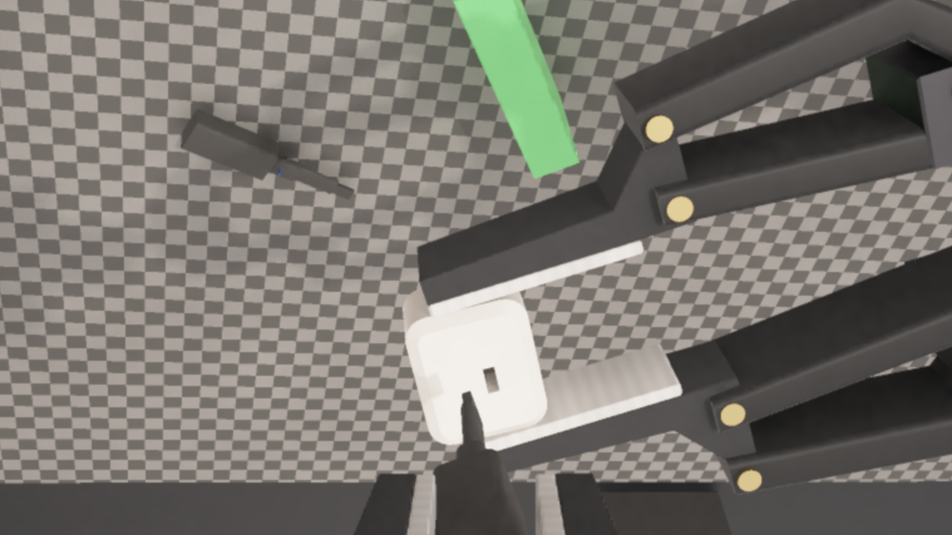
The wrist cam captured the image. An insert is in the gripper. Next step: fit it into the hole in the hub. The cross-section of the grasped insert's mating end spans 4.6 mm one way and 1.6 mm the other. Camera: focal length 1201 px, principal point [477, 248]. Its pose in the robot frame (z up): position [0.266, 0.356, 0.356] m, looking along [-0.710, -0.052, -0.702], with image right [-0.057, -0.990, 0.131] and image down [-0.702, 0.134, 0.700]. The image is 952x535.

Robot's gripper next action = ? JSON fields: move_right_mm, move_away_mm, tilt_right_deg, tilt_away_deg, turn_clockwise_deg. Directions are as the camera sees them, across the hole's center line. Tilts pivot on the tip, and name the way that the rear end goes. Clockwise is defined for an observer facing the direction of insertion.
{"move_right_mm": 4.4, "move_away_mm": 3.6, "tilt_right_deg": 2, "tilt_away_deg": 6, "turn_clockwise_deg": 7}
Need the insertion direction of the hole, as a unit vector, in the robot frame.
[-0.41, 0.00, -0.91]
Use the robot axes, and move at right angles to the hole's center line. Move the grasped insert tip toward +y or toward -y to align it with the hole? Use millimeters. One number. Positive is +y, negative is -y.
-4.7
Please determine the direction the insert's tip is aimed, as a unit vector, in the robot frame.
[-0.50, -0.05, -0.86]
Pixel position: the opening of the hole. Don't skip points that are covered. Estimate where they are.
[491, 380]
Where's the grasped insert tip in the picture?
[470, 402]
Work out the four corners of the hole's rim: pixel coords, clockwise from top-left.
[482, 369], [494, 366], [500, 390], [488, 393]
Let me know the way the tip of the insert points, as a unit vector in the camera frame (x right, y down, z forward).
[-0.04, -0.26, 0.97]
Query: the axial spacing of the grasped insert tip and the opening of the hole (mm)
13.5 mm
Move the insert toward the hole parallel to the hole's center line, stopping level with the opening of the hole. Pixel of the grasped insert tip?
[463, 367]
